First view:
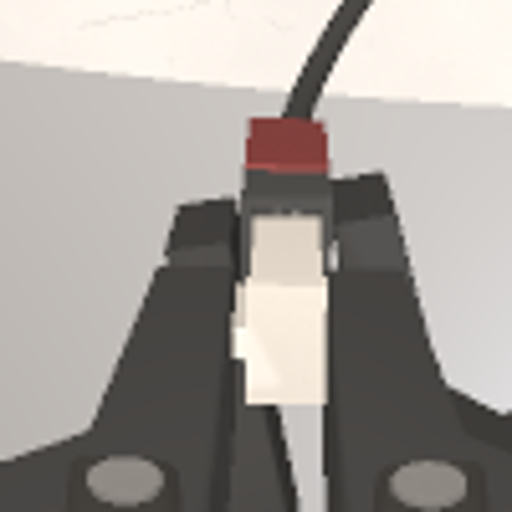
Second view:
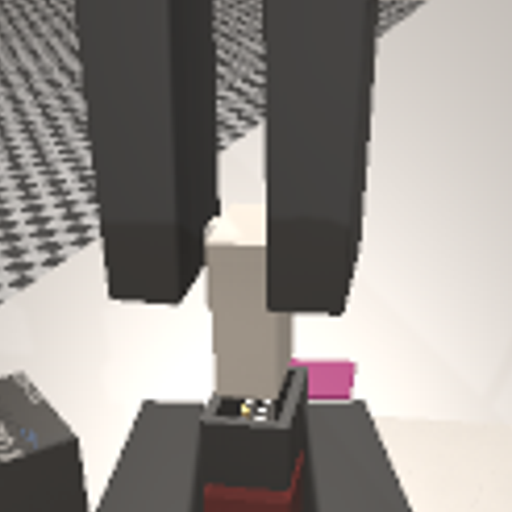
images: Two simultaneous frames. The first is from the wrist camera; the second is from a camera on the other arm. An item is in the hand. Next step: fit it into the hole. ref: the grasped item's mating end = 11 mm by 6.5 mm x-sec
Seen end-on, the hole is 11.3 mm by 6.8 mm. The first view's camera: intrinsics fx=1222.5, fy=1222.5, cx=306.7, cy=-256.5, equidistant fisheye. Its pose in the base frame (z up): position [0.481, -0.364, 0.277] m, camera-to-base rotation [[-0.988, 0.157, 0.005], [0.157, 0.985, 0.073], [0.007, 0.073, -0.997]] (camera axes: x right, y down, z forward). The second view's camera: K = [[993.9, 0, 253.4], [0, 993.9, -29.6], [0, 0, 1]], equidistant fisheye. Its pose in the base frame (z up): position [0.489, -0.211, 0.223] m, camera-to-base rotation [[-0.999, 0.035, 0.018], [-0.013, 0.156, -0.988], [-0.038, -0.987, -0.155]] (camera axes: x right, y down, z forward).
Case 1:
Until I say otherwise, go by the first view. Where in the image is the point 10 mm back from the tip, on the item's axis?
(285, 308)

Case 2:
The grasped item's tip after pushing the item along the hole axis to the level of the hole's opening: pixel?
(286, 257)

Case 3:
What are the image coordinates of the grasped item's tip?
(286, 265)

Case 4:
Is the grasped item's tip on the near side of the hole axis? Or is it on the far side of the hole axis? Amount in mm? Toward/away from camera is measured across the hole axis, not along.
0.1 mm to the near side

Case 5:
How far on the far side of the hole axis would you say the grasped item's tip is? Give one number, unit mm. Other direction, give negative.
-0.1

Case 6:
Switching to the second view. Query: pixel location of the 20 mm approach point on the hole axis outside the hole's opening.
(252, 223)

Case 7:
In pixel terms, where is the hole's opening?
(256, 393)

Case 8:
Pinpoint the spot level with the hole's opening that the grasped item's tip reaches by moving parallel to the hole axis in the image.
(256, 392)

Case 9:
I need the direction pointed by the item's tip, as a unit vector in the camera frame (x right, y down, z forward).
[0.02, 1.00, 0.09]

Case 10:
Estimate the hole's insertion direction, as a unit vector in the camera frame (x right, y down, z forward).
[0.02, 1.00, 0.09]

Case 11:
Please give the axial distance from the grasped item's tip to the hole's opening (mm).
2.2

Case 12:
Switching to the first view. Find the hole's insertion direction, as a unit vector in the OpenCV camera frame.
[-0.02, 0.00, 1.00]

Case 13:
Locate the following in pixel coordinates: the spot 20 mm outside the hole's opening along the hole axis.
(285, 347)

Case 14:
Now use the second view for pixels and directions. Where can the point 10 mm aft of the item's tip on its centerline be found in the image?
(254, 292)

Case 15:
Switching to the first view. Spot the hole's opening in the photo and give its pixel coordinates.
(286, 258)

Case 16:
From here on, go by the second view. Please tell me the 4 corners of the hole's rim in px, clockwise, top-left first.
(235, 367), (295, 371), (278, 421), (213, 416)

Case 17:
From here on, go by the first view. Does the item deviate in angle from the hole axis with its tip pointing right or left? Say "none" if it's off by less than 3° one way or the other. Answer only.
none

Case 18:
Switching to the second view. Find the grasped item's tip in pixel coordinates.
(255, 375)
